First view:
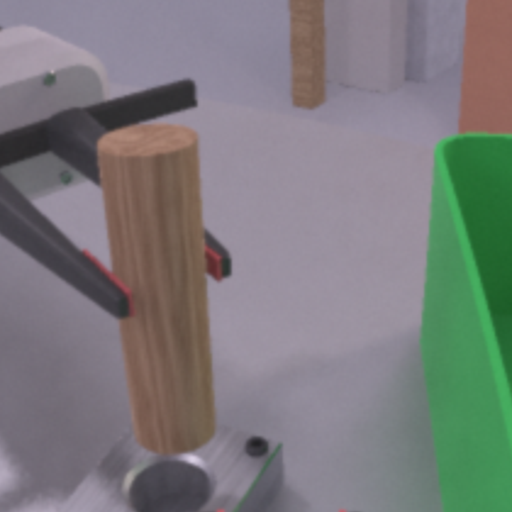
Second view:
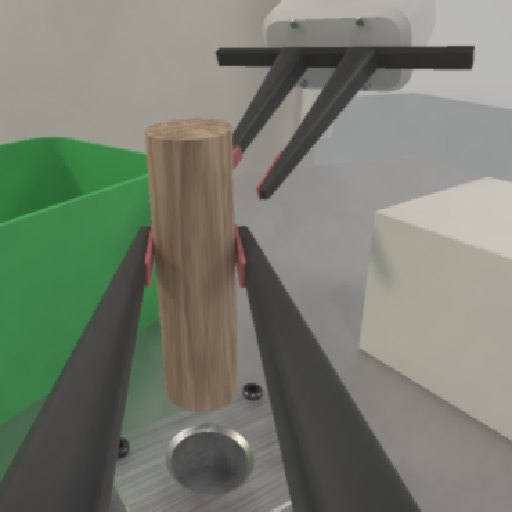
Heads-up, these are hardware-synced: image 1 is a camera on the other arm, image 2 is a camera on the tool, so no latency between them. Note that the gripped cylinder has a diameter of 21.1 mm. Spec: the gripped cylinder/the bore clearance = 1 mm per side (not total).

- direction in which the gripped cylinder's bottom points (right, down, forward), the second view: [0.05, 0.94, 0.34]
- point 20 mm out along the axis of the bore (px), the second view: [210, 400]
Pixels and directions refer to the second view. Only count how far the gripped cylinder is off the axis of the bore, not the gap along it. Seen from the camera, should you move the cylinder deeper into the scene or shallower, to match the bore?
Shallower
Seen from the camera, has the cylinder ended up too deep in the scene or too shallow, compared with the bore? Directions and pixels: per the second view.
Too deep
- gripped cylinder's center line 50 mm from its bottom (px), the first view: [157, 250]
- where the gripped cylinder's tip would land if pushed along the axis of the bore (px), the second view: [200, 446]
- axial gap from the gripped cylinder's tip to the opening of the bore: 22.4 mm
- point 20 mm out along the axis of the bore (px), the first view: [160, 431]
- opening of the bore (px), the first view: [169, 485]
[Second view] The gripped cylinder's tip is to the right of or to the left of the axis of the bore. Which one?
left
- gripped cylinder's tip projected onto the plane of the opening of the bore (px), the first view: [184, 489]
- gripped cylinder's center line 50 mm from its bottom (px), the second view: [193, 228]
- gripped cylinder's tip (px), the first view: [175, 428]
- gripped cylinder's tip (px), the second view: [201, 384]
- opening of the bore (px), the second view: [209, 456]
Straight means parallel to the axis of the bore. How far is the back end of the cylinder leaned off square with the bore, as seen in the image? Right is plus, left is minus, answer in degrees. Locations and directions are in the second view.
-3.0°
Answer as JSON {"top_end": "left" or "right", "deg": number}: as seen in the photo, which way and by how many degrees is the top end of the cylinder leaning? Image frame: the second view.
{"top_end": "left", "deg": 3.0}
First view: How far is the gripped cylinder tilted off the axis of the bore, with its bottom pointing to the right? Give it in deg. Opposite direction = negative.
-1.8
